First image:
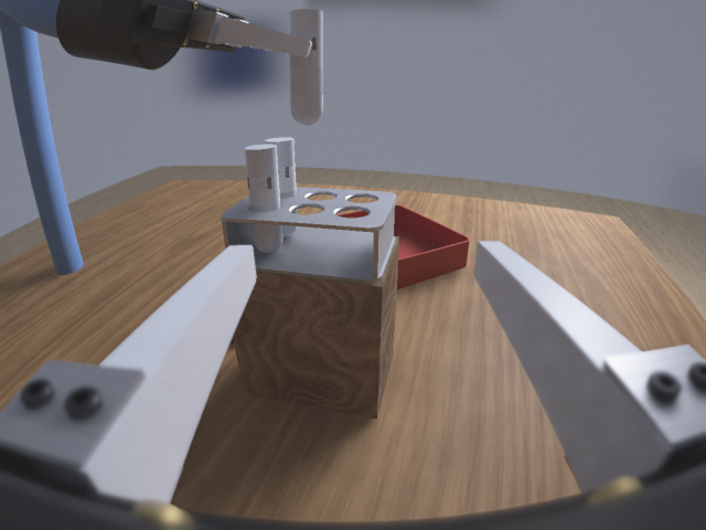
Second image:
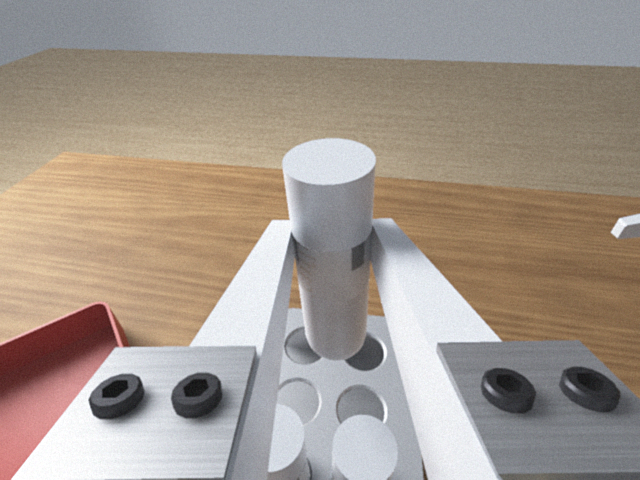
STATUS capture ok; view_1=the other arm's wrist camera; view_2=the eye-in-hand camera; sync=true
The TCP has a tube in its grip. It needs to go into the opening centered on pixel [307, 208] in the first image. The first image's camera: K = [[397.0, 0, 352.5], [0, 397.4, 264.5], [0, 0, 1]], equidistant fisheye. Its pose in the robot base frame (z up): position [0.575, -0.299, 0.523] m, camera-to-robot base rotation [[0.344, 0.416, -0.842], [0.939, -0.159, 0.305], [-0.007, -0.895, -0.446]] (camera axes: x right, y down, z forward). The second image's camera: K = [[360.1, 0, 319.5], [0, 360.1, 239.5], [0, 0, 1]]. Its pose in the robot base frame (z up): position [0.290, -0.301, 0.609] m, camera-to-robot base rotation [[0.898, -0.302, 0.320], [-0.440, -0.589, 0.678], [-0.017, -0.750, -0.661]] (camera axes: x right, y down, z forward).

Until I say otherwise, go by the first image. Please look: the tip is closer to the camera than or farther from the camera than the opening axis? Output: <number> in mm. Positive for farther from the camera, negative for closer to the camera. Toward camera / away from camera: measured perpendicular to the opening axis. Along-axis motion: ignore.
11.8
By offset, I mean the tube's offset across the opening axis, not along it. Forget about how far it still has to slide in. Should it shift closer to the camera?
Yes
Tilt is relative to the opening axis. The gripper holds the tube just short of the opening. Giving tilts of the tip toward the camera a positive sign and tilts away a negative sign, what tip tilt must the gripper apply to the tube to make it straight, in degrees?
-2°
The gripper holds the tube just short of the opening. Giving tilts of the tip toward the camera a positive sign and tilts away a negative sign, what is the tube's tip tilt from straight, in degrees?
+2°
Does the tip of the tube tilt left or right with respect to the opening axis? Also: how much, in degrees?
left, 1°
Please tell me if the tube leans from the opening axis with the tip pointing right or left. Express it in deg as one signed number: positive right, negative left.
-1
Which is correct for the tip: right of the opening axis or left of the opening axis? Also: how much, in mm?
right, 2.2 mm
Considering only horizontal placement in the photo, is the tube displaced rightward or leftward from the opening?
It's displaced rightward.
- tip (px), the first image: [307, 125]
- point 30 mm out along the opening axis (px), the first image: [305, 163]
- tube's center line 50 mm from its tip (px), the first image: [306, 48]
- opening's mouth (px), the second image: [361, 409]
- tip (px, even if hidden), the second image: [336, 345]
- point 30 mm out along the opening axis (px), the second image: [365, 376]
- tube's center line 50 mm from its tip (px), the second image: [332, 240]
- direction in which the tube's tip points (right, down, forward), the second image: [0.05, 0.75, 0.66]
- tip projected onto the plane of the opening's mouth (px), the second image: [334, 410]
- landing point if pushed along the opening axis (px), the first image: [310, 203]
